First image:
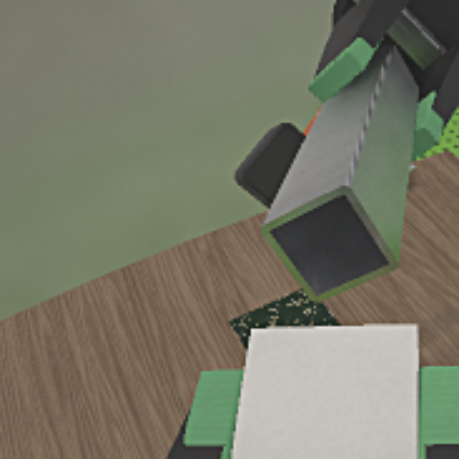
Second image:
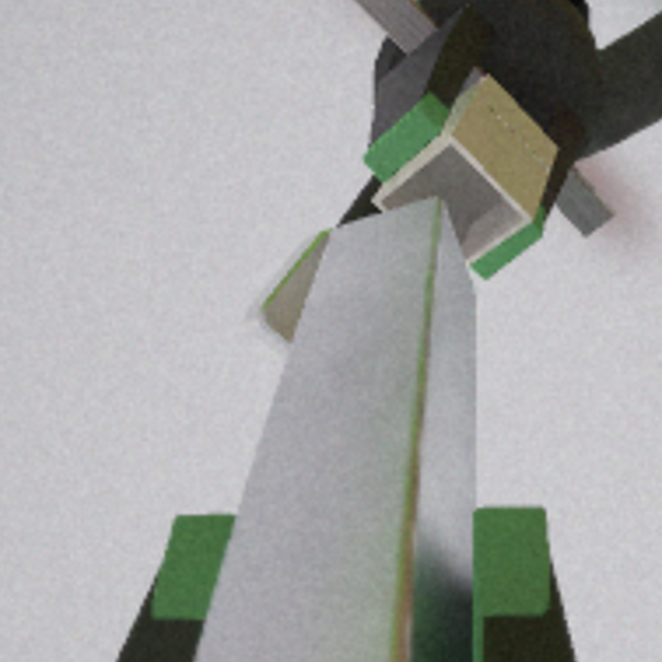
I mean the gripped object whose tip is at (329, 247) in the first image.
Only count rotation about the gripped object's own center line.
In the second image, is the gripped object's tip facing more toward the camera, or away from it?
away
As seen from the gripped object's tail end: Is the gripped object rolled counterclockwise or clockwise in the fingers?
counterclockwise
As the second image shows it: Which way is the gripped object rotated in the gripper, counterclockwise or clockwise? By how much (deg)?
counterclockwise, 15°
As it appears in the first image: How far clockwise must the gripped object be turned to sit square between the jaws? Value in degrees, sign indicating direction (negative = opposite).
-15
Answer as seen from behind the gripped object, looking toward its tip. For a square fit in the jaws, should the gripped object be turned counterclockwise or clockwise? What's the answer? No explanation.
clockwise
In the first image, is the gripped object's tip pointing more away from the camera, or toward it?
toward
